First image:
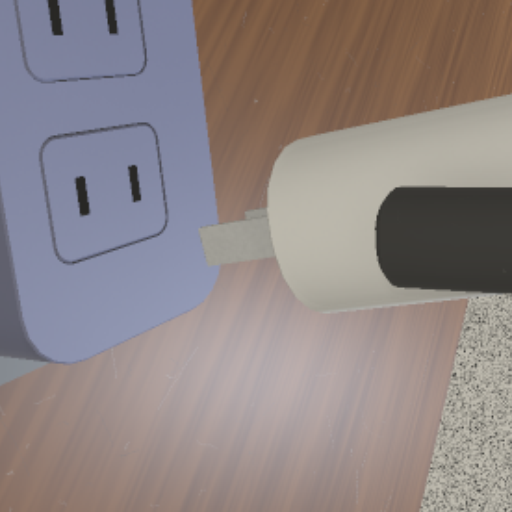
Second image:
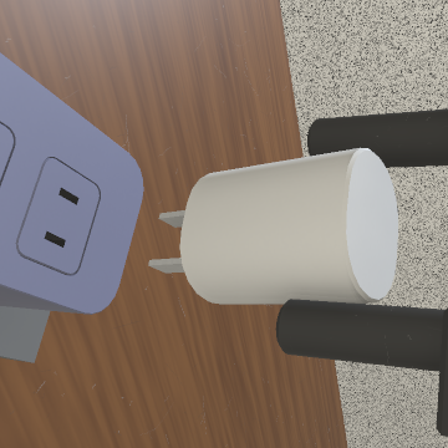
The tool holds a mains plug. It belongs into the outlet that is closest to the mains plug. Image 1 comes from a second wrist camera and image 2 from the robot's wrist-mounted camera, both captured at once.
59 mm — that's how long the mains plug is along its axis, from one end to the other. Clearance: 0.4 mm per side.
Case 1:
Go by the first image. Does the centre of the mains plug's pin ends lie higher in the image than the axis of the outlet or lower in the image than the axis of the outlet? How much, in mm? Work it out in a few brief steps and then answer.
Tip at x=227, y=237, outlet at x=109, y=189
Gap along the axis ≈ 29.1 mm
Pushed straight in, it lands at x=98, y=232
Its miss has a component of 43.2 px toward the bottom of the picture
Scale that way ≈ 5.45 px/mm
Offset = 43.2 / 5.45 = 7.9 mm
Final answer: Lower, 7.9 mm
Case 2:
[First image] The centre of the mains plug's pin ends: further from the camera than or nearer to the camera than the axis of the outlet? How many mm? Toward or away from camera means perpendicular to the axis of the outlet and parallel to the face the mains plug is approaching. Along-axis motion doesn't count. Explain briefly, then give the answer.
The first image: tip at x=227, y=237, outlet at x=109, y=189
The second image: tip at x=161, y=243, outlet at x=62, y=217
Let g be the gap along the axis, d the offset away from the first image's camera, and s the offset downward in the first image
s ≈ 7.9 mm
In the first image it looks 18.4 mm out along the axis: 0.7 g + 0.72 d - 0.02 s = 18.4
In the second image it looks 6.6 mm across the axis (down is positive): -0.82 d + 0.58 s = 6.6
Solving: g = 29.0 mm, d = -2.5 mm
Final answer: Nearer, 2.5 mm
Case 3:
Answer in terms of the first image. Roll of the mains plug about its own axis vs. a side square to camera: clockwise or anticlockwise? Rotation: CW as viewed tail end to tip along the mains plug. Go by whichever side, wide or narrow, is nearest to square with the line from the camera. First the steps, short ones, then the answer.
Across its tip, its midline runs from x=223, y=219 to x=232, y=255
Square to the camera, that would run from x=224, y=218 to x=230, y=255
So it's rolled about 8° anticlockwise
Final answer: Anticlockwise
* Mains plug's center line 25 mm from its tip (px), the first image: x=357, y=216
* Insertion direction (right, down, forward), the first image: [-0.92, -0.01, 0.40]
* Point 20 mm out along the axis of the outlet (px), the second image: x=120, y=217
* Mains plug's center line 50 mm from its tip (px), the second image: x=334, y=228
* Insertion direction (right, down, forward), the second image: [-0.92, -0.01, 0.40]
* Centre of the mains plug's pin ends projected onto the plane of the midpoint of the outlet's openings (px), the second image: x=76, y=241
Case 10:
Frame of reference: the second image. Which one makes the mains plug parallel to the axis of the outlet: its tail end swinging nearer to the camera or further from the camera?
Further
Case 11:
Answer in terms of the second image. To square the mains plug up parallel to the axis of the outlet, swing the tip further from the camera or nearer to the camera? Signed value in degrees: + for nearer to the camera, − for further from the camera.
8
